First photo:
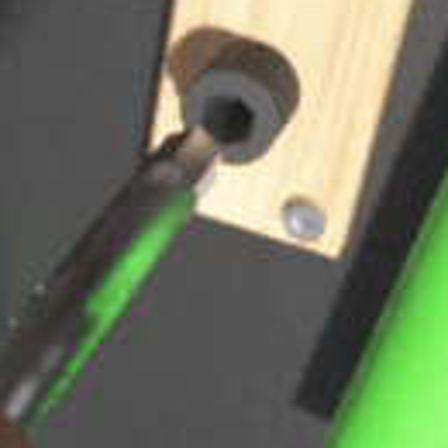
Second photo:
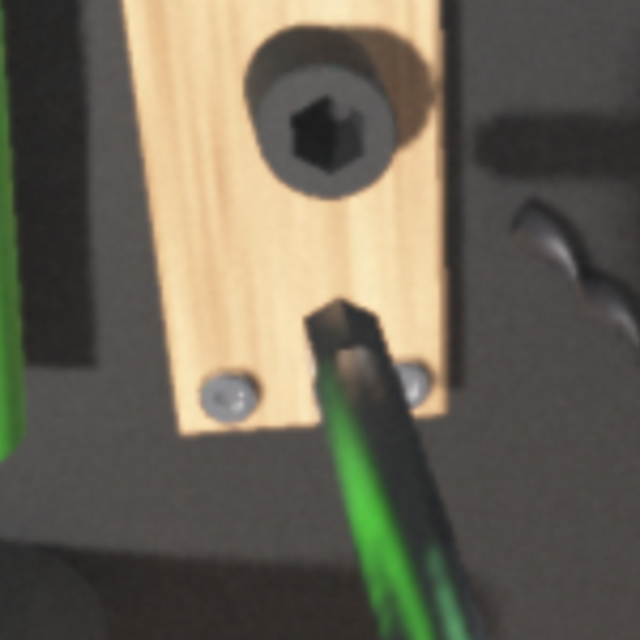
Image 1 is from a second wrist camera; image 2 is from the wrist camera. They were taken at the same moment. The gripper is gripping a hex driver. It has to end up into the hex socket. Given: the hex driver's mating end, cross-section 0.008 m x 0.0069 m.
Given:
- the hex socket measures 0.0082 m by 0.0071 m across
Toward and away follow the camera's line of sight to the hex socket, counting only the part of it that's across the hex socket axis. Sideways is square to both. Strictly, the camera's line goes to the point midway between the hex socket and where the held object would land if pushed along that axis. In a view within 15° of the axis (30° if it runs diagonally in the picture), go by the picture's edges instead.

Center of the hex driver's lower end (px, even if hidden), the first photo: [193, 155]
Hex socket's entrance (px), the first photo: [227, 119]
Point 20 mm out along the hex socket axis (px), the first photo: [174, 187]
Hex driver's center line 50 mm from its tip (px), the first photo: [10, 388]
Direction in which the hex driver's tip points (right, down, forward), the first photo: [0.39, -0.59, 0.71]
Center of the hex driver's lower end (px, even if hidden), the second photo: [340, 332]
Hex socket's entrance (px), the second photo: [328, 135]
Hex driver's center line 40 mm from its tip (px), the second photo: [417, 586]
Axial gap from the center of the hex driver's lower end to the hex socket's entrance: 24.8 mm
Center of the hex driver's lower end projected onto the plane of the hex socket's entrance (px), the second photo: [302, 211]
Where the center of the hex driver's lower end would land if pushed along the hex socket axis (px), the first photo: [260, 71]
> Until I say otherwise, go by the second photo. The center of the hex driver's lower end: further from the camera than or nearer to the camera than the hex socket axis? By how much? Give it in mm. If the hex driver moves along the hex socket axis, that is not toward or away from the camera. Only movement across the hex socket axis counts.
Further, 6.9 mm
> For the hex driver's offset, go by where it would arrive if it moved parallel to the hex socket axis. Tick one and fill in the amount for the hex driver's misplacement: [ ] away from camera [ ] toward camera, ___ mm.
Away from camera, 6.9 mm
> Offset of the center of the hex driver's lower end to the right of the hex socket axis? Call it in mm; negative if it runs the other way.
-4.9
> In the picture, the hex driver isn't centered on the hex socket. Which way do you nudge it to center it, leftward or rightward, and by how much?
Rightward, 4.9 mm
